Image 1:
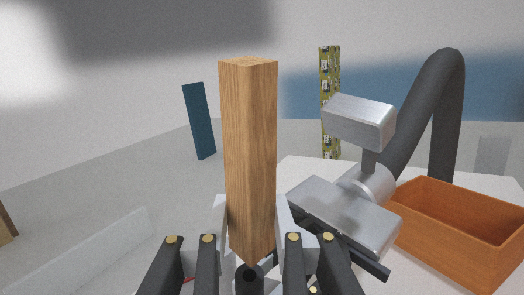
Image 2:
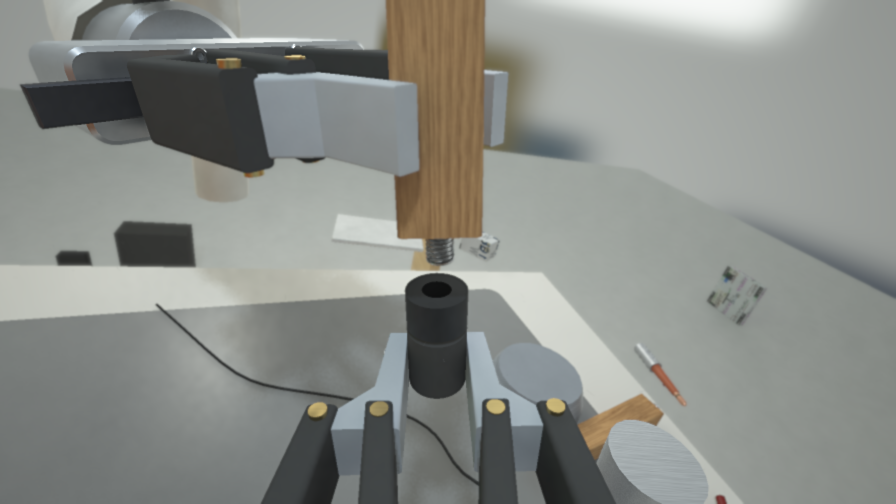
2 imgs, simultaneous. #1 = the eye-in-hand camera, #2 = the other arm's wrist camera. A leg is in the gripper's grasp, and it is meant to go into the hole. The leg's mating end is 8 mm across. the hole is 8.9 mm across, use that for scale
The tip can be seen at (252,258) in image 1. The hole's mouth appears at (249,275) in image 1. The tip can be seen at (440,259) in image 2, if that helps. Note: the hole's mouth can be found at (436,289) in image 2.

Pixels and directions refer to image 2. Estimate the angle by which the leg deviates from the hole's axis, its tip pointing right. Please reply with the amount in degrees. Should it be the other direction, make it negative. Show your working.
Tip at (440,259)
50 mm back along its center line: (436,57)
If it were straight, that would be at (439,57)
The difference has a component of 3.2 px left
At about 4.61 px/mm, that's 3.2 / 4.61 = 0.7 mm
Its tail end leans asin(0.7 / 50) = 1° that way, so its tip points right
Answer: 1
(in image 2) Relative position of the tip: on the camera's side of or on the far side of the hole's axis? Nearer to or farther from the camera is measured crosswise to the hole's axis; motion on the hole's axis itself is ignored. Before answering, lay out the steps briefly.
Image 2: tip at (440,259), hole at (436,289)
Image 1: tip at (252,258), hole at (249,275)
Let g be the gap along the axis, d the offset away from image 2's camera, and s the offset to the right in image 2
s ≈ 1.0 mm
In image 2 it looks 8.0 mm out along the axis: 0.83 g + 0.56 d = 8.0
In image 1 it looks 9.4 mm out along the axis: 0.57 g - 0.54 d + 0.61 s = 9.4
Solving: g = 12.0 mm, d = -3.6 mm
Answer: Camera's side
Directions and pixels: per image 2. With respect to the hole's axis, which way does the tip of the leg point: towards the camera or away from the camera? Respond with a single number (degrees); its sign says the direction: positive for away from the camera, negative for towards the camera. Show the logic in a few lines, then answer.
If it were straight, the leg would be seen about 60° from end-on
It's seen about 62° from end-on
Its tail end leans 62 - 60 = 2° away from the camera, so its tip points towards the camera
Answer: -2
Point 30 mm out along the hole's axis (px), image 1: (249,241)
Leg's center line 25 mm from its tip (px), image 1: (251,229)
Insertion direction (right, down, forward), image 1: [-0.02, 0.89, 0.46]
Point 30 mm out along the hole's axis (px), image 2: (435,192)
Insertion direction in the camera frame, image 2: [-0.01, 0.88, 0.48]
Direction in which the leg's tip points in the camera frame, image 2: [0.01, 0.89, 0.45]
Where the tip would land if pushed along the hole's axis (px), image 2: (440,296)
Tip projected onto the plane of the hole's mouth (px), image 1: (252,270)
